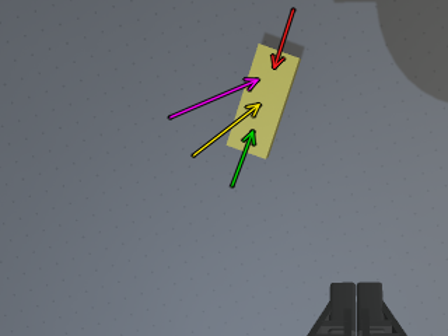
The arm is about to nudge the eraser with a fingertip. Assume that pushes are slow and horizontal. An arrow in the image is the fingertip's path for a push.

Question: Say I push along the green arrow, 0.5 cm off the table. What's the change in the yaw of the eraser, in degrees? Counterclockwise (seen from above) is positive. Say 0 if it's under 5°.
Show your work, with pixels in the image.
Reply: The push goes from [232, 186] to [252, 131].
In the image, it goes mostly up.
The center of mass is at [263, 102].
The push's line passes through the center of mass.
Pushing up, through the center of mass, slides it with almost no turn.
Answer: 0
